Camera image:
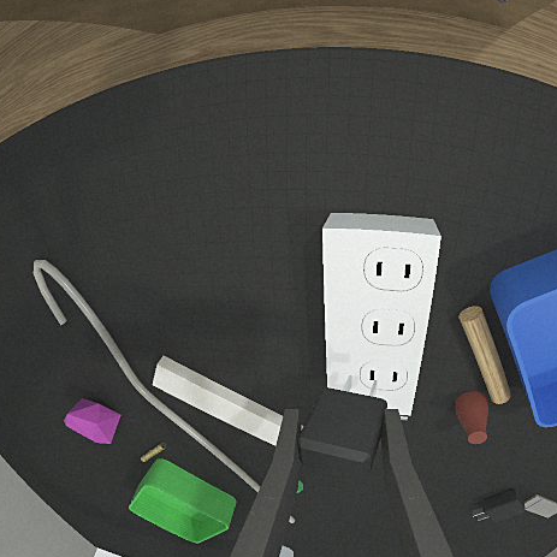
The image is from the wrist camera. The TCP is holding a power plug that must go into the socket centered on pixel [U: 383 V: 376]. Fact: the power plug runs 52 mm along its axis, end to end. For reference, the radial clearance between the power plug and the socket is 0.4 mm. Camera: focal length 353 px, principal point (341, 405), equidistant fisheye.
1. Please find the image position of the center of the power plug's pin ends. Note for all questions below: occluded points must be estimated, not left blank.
(363, 382)

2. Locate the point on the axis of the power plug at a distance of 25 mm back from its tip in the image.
(349, 416)

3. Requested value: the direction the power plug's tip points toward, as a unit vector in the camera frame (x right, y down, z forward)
[0.28, -0.66, 0.69]

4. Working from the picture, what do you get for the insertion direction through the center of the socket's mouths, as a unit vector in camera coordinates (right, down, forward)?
[0.11, -0.71, 0.70]

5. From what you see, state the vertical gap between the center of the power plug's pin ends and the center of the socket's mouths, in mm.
17.6 mm

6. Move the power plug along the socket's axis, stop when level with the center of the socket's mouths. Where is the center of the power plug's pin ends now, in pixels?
(365, 360)

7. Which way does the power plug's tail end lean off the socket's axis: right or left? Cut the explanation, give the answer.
Left

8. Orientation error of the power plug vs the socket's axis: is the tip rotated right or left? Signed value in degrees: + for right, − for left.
10

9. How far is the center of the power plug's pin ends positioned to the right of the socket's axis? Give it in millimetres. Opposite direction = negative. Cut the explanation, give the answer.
-10.4

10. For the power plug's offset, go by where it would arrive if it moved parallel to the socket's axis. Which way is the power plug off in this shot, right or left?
It's off to the left.

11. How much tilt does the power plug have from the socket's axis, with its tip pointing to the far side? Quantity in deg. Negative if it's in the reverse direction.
2

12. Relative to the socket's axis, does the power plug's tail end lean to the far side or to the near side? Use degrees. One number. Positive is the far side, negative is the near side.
-2

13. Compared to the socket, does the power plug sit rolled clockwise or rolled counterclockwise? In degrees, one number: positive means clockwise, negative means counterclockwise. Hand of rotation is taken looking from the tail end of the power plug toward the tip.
0

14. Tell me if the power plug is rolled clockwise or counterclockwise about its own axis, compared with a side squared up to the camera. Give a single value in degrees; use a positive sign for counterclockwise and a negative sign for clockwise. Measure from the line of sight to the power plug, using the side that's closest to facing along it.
14

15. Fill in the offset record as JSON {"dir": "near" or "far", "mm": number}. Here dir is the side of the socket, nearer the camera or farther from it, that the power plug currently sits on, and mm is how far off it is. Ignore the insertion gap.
{"dir": "near", "mm": 10.1}

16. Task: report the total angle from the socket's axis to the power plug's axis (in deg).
10 degrees
